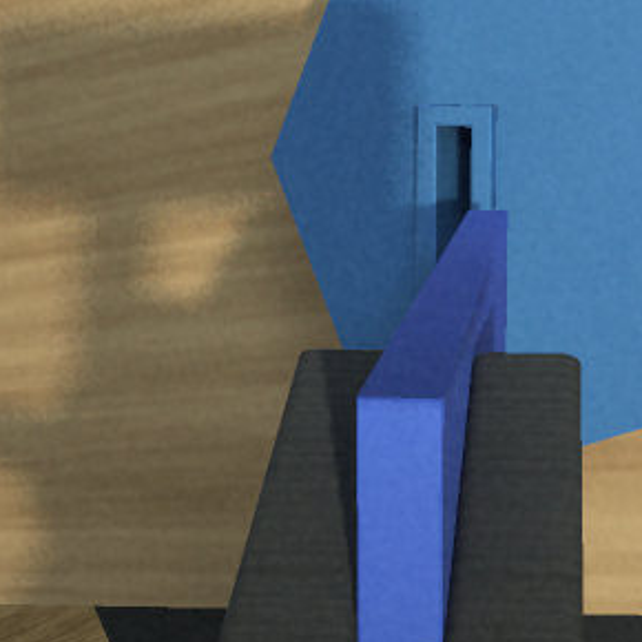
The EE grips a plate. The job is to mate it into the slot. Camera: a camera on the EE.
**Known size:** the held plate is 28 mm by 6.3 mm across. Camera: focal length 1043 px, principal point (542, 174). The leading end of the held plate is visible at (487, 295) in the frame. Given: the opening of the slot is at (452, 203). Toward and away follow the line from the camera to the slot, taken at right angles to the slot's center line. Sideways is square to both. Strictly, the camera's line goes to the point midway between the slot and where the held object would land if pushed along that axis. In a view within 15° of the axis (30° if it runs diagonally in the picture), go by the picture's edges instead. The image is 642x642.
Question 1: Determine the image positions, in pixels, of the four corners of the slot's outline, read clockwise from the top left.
(435, 125), (470, 127), (468, 280), (434, 278)
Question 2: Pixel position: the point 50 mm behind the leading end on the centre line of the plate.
(457, 391)
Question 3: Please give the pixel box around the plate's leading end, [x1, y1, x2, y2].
[467, 209, 507, 378]
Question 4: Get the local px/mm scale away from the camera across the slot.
5.1
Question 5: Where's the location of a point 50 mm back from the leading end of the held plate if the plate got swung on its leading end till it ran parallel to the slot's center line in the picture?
(357, 380)
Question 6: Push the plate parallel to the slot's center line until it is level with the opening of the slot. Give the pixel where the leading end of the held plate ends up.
(521, 272)
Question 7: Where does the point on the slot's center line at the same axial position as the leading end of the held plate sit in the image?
(411, 217)
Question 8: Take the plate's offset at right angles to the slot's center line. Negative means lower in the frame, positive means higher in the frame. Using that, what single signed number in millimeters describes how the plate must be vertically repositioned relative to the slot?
+16.9 mm
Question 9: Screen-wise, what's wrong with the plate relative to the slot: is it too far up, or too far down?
It's too far down on the screen.
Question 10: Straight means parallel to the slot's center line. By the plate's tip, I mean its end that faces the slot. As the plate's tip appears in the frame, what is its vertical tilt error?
Tip tilted up
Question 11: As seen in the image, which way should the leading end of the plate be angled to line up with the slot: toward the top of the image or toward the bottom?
bottom
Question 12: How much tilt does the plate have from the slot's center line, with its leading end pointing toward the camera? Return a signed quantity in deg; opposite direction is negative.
-12
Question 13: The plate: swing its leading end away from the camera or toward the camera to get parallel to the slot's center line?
Toward
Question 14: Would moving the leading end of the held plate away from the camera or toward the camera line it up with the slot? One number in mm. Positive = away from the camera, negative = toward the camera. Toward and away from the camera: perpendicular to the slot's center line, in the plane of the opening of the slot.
6.2
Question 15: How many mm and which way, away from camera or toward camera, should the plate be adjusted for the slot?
6.2 mm away from the camera.
